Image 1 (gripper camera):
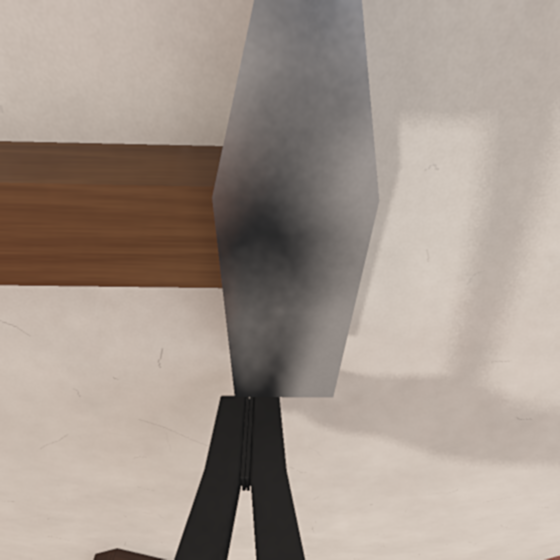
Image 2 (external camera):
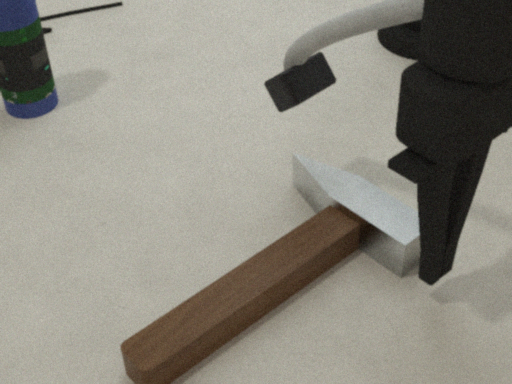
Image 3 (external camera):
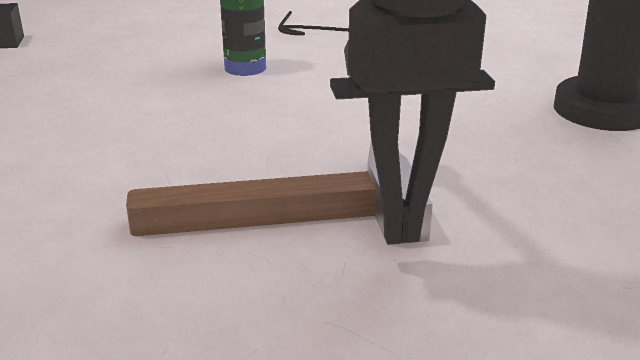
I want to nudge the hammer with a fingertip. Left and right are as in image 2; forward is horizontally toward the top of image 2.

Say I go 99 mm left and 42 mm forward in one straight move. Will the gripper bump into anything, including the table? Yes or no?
Yes
